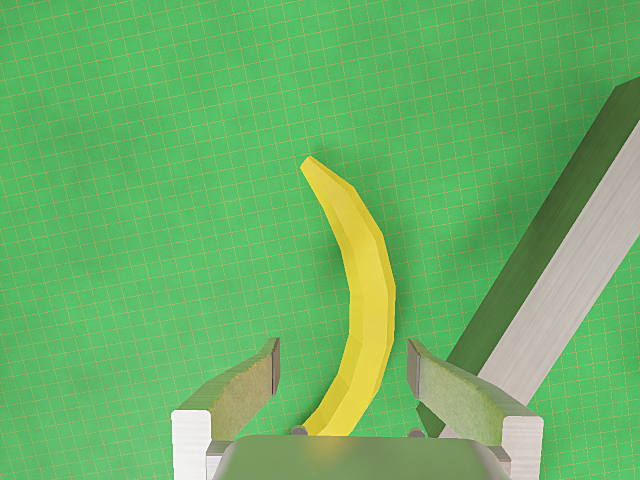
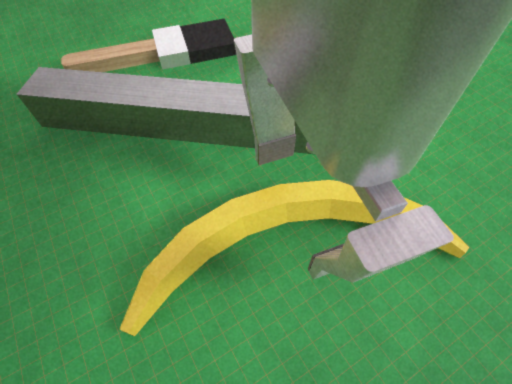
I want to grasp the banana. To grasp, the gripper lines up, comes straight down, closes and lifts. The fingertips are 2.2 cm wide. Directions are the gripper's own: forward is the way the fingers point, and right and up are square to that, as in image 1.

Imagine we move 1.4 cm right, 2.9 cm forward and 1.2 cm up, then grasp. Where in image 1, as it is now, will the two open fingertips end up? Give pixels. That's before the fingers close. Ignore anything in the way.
(309, 315) and (418, 317)

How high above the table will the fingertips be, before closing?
0.8 cm

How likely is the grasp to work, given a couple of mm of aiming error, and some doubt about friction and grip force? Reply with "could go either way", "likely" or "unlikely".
likely
